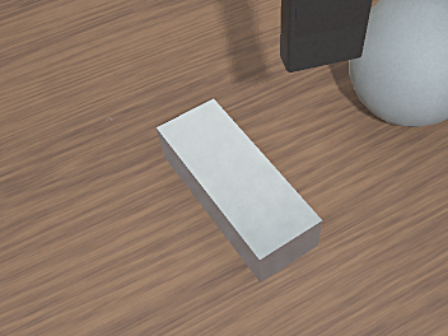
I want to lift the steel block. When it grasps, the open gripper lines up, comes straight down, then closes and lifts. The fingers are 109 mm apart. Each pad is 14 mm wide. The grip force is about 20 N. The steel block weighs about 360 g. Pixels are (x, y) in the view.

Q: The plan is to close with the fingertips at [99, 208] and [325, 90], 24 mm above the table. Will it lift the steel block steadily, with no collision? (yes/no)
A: no
